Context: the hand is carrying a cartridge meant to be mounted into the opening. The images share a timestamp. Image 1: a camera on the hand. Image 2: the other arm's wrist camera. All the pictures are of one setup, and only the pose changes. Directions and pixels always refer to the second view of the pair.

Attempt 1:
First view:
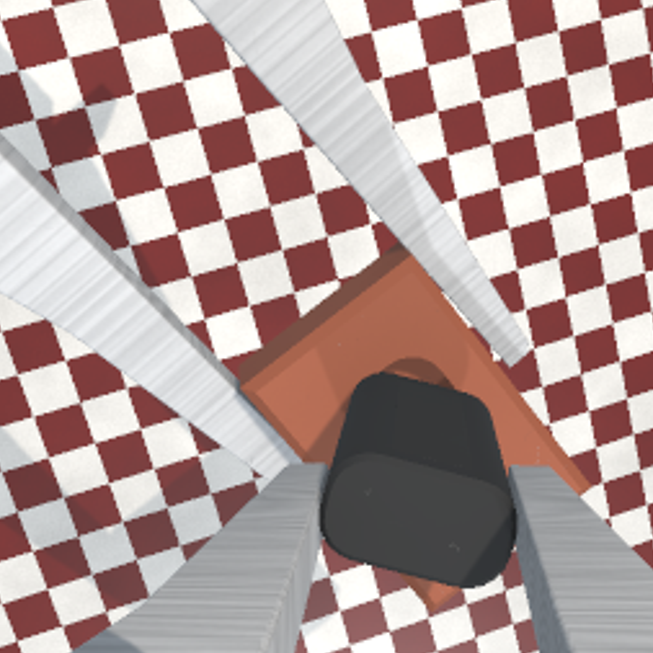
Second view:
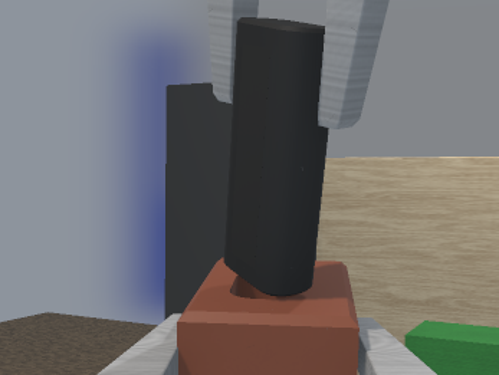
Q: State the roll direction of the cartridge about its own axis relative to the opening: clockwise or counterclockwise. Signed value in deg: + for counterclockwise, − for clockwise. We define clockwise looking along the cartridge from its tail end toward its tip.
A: 38
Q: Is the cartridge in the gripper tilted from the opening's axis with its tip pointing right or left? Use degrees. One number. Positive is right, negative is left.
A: -3
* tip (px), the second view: (266, 274)

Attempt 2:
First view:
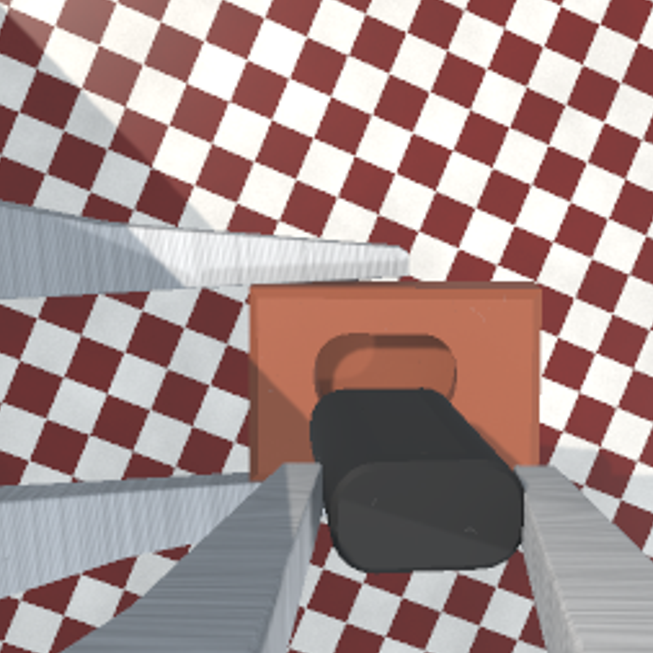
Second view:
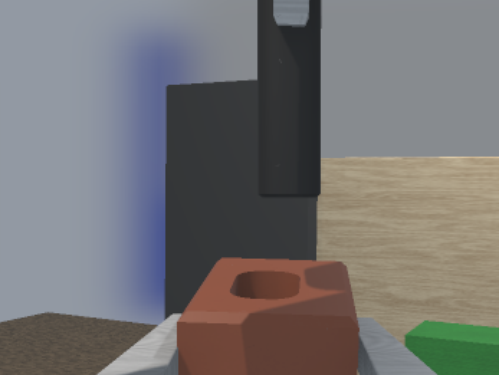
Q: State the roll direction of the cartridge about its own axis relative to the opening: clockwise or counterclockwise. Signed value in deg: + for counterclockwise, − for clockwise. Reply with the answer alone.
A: 0
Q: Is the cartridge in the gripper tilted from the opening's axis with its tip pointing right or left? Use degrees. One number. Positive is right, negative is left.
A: 1
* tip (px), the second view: (290, 197)

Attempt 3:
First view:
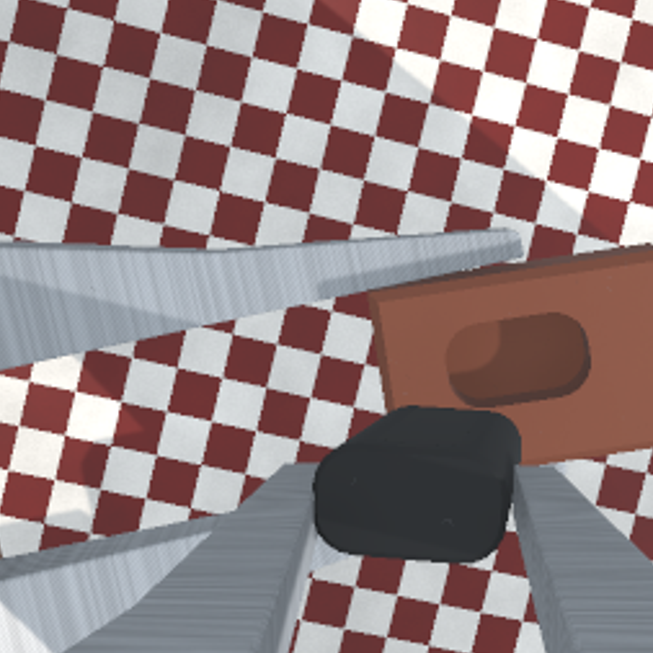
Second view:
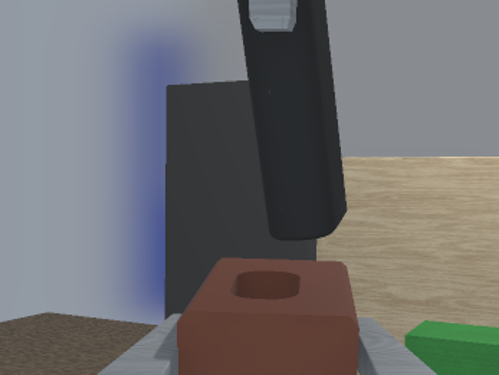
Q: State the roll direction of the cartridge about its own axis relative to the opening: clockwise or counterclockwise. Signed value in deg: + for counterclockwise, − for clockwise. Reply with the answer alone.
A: -12
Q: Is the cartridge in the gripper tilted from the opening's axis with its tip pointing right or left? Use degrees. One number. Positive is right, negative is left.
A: 8
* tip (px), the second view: (310, 224)
